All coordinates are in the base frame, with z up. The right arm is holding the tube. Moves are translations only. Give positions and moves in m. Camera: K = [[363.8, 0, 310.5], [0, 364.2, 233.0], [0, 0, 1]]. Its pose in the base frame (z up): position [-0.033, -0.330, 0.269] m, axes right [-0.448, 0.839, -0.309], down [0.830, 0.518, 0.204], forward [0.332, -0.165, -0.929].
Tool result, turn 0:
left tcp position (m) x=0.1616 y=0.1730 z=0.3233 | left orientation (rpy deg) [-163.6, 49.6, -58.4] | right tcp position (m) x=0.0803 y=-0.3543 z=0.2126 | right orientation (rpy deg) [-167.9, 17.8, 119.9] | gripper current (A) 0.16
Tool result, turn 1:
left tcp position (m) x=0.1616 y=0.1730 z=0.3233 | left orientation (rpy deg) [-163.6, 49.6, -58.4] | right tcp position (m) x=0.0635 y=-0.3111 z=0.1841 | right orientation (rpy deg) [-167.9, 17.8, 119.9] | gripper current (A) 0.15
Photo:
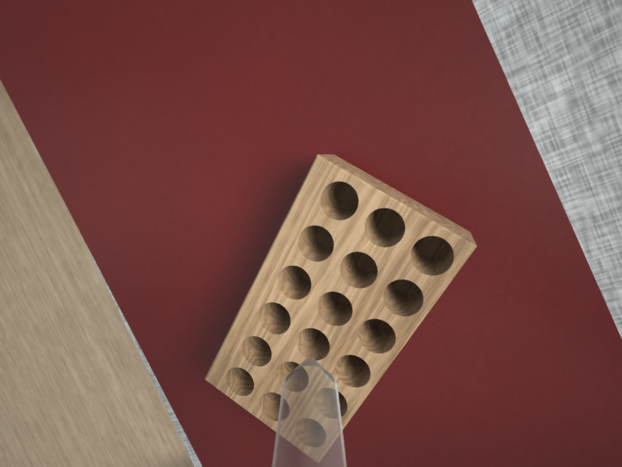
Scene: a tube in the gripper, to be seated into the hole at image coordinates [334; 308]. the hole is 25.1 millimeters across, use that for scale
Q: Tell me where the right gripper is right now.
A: x=0.0635 y=-0.3111 z=0.1841

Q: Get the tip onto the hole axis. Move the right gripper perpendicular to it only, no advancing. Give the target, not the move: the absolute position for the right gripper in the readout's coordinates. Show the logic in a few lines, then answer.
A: Now at x=0.0635 y=-0.3111 z=0.1841
Move by x=0.0135 y=-0.0037 z=0.0000
x: 0.0635 + 0.0135 = 0.0770
y: -0.3111 - 0.0037 = -0.3148
z: 0.1841 + 0.0000 = 0.1841
Answer: x=0.0770 y=-0.3148 z=0.1841
